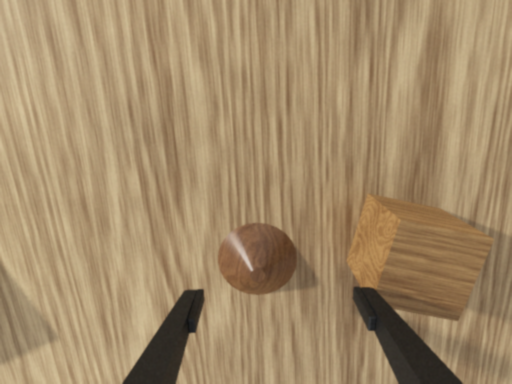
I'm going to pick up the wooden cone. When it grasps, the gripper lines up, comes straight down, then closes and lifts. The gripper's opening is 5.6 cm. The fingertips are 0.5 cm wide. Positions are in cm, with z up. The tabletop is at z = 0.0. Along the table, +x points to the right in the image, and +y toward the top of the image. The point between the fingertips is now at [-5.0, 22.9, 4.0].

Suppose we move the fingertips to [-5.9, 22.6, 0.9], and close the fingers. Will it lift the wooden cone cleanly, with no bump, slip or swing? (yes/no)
no
